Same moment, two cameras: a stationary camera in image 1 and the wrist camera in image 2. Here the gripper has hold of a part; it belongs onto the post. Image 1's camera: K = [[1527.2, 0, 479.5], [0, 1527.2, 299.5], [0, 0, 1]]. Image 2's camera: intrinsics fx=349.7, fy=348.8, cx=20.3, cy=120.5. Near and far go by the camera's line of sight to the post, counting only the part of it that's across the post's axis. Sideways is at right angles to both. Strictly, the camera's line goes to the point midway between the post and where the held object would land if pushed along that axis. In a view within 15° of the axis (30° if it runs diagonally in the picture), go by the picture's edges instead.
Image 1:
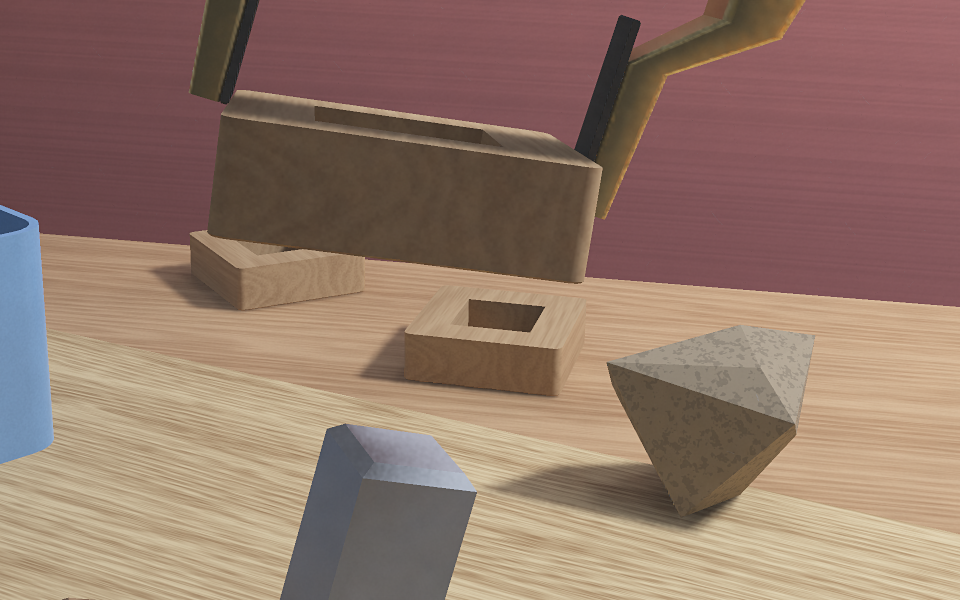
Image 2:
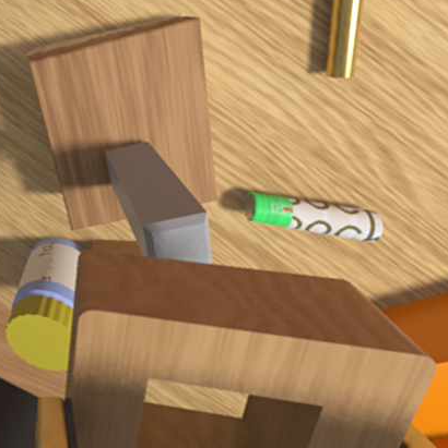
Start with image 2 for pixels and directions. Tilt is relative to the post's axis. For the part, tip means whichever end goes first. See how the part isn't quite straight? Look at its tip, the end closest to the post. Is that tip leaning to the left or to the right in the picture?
Right

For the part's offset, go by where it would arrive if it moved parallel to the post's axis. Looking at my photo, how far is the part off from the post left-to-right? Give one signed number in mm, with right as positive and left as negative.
-11.4 mm

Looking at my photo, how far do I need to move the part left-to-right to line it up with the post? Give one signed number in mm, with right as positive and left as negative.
+11.4 mm

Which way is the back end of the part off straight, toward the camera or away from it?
Toward the camera, by 6°.

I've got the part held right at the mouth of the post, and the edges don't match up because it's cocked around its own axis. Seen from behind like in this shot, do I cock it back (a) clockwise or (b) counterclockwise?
b

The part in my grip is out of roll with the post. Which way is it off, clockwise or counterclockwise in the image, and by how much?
Clockwise, by 17°.

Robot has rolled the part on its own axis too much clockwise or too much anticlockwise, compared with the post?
clockwise
